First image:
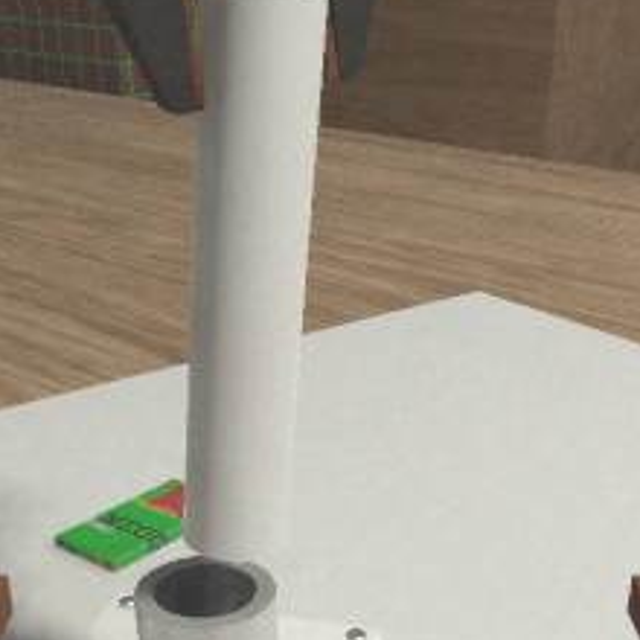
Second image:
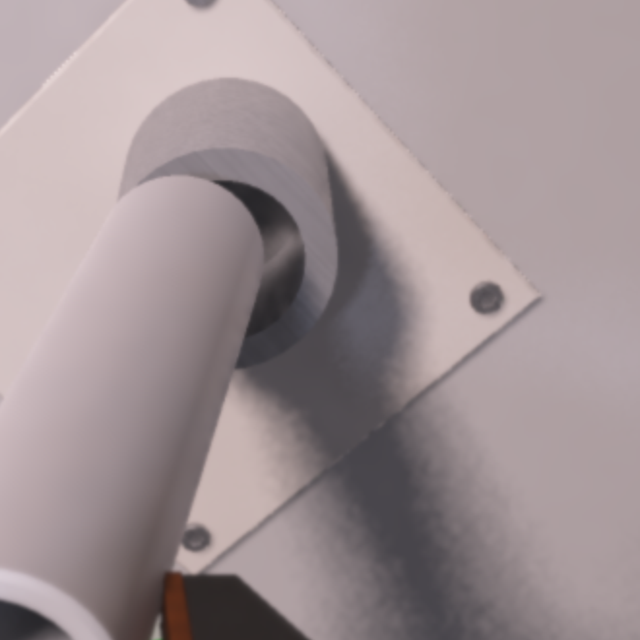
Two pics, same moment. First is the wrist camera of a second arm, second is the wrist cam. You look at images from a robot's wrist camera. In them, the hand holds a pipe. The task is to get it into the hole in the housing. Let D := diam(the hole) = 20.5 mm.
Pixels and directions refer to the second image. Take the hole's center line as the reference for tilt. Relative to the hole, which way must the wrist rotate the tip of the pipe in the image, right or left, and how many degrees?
Left, 6 degrees
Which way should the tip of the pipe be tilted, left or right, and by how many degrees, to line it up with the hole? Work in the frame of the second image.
Left, 6 degrees
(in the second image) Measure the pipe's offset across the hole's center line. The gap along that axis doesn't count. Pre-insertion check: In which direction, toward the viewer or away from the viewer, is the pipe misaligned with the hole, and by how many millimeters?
Toward the viewer, 4.5 mm
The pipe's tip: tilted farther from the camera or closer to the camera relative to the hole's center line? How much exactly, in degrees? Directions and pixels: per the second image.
Closer, 1°
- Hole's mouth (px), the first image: [205, 590]
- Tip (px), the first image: [234, 539]
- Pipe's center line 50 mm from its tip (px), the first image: [248, 271]
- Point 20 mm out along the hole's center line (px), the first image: [199, 499]
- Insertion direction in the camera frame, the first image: [0.00, 0.84, 0.54]
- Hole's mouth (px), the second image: [220, 263]
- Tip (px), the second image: [180, 258]
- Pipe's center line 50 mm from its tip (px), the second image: [102, 439]
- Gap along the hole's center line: 12.5 mm
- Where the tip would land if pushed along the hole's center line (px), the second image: [184, 224]
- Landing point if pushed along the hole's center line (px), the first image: [236, 595]
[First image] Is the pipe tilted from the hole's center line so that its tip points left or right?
Left
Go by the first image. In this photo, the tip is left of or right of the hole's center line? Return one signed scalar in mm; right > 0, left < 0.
+6.1
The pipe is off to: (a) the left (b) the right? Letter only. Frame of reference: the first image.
b
